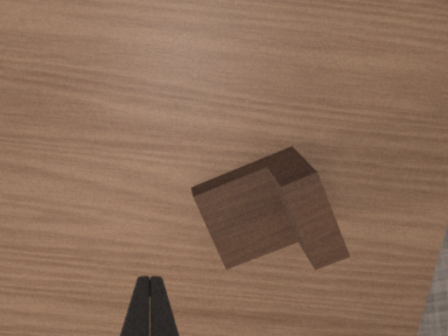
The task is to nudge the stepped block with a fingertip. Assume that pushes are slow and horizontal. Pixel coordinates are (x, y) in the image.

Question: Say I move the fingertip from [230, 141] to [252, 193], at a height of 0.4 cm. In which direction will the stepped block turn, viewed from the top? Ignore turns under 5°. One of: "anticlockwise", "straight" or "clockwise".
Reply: anticlockwise
